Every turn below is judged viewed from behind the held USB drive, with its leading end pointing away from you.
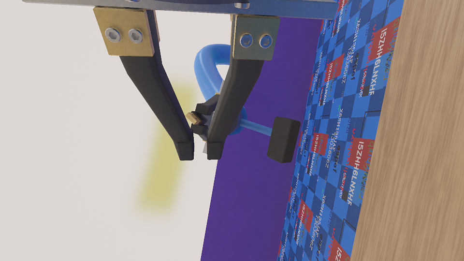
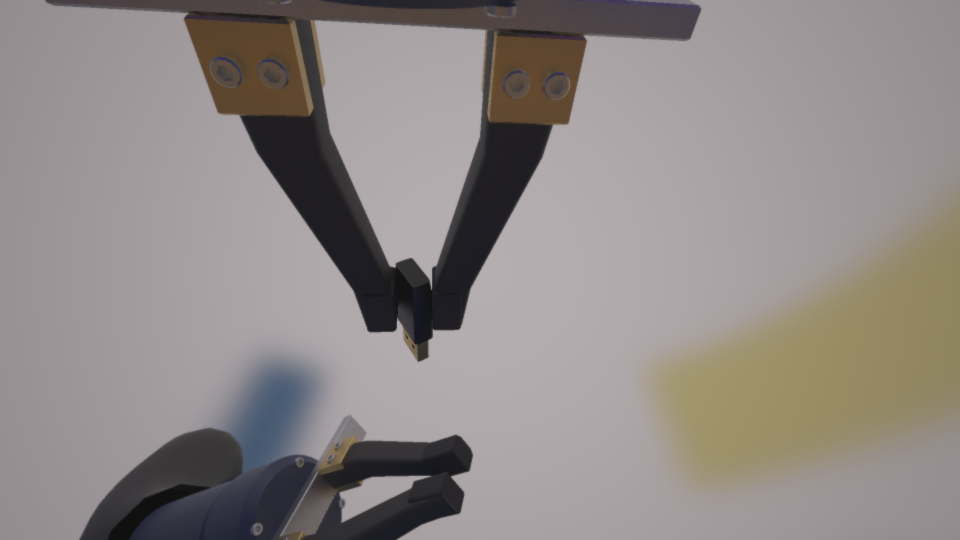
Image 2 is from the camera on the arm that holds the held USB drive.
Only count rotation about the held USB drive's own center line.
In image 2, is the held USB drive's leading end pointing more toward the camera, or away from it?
Away
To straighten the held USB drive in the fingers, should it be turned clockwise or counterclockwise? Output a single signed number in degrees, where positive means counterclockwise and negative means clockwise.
-28
